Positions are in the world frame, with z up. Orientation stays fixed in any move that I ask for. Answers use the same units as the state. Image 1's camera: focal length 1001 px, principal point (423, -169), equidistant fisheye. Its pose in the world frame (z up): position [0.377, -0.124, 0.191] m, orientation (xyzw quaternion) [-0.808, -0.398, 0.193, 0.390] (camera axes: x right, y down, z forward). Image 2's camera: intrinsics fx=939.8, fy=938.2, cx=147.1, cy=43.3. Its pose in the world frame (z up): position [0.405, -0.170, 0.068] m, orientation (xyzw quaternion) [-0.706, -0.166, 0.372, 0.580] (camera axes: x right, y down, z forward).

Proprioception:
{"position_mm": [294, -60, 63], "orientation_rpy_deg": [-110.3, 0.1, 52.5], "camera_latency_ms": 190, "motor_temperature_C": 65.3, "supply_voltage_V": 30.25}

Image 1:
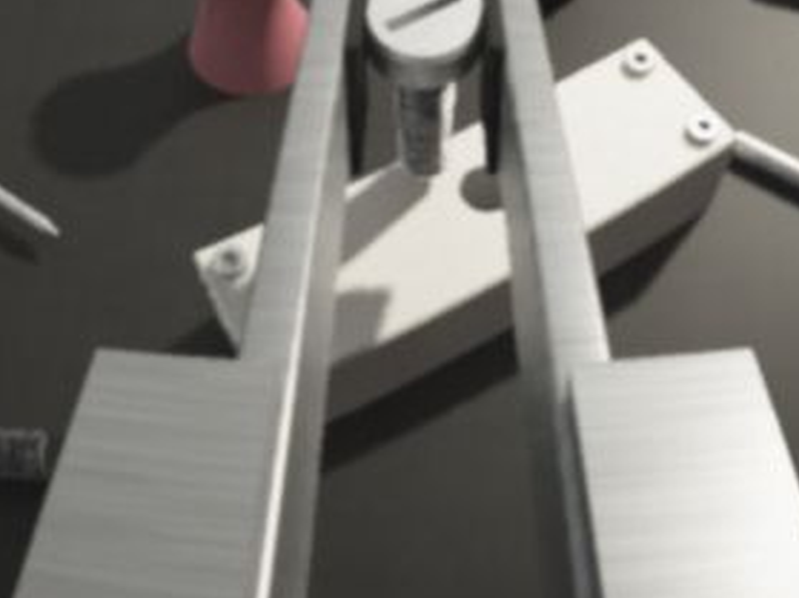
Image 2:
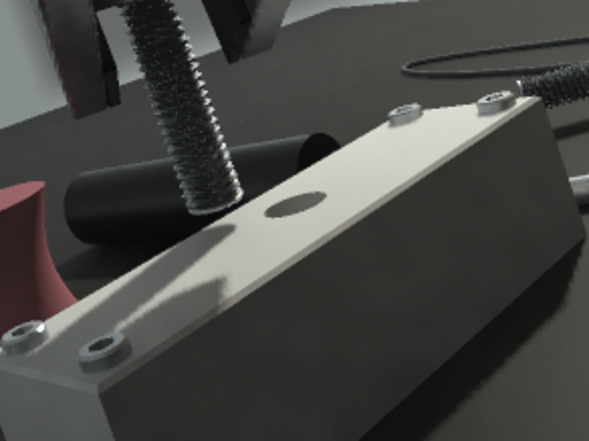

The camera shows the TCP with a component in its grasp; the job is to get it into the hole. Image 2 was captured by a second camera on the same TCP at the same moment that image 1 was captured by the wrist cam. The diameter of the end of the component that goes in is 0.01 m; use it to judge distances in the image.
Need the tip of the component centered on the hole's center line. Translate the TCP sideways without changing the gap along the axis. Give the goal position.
[305, -54, 63]
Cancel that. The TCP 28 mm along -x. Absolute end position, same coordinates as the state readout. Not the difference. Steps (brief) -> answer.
Now at [294, -60, 63]
Move by [-28, 0, 0]
x: 294 - 28 = 266
y: -60 + 0 = -60
z: 63 + 0 = 63
Answer: [266, -60, 63]
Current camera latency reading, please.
190 ms
